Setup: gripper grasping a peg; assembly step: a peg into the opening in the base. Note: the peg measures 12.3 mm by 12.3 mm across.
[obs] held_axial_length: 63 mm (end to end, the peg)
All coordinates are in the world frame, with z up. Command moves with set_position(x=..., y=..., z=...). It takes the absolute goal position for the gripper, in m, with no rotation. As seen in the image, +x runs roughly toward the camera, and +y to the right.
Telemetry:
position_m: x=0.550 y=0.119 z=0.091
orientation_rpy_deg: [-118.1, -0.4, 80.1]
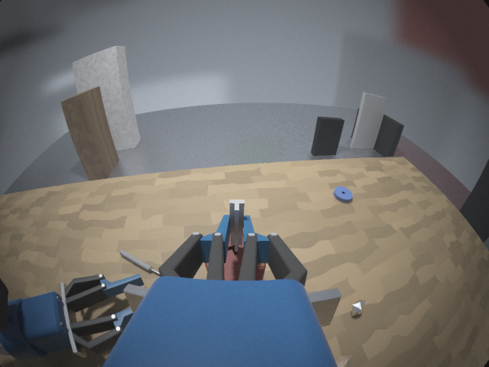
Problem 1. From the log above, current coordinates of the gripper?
x=0.550 y=0.119 z=0.091
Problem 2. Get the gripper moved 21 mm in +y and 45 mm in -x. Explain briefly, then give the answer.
Now at x=0.550 y=0.119 z=0.091
Move by x=-0.045 y=0.021 z=0.000
x: 0.550 - 0.045 = 0.505
y: 0.119 + 0.021 = 0.140
z: 0.091 + 0.000 = 0.091
Final answer: set_position(x=0.505, y=0.140, z=0.091)
